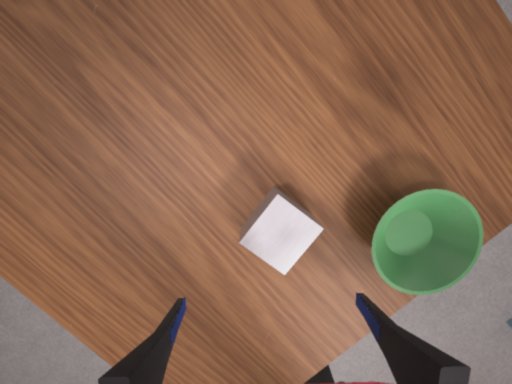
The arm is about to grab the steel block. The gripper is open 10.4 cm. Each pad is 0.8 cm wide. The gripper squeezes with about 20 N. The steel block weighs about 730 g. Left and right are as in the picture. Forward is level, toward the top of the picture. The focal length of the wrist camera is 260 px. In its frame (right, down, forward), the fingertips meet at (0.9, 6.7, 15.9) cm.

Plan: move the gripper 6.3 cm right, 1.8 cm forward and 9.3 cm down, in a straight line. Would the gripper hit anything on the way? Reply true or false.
true

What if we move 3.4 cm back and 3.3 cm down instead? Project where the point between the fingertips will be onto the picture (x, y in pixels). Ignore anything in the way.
(267, 314)

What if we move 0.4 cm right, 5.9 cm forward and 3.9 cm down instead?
(273, 193)

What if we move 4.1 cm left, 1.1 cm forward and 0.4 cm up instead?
(201, 288)

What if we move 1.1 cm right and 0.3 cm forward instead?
(290, 295)

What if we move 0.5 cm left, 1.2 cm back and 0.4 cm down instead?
(262, 313)

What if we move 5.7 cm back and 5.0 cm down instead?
(266, 326)

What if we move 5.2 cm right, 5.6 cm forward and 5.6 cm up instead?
(427, 253)
